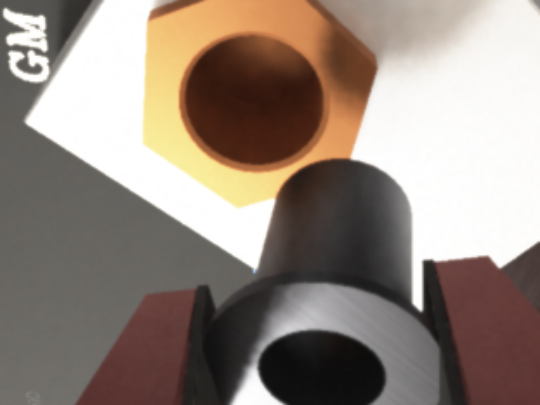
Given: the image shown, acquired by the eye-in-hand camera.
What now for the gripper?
Tilt the held workpiece's tail end 8° to the right, pivoting on its leading end. Move the held workpiece 13 mm to the left and 10 mm toward the viewer. Then push it straight in.
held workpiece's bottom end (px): [341, 221]
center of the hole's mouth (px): [254, 107]
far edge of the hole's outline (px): [258, 168]
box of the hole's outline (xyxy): [184, 37, 323, 167]
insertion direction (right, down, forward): [-0.01, -0.73, 0.68]
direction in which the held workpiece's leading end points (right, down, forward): [0.12, -0.70, 0.70]
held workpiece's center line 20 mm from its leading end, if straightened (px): [350, 317]
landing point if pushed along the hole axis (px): [336, 165]
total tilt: 8°
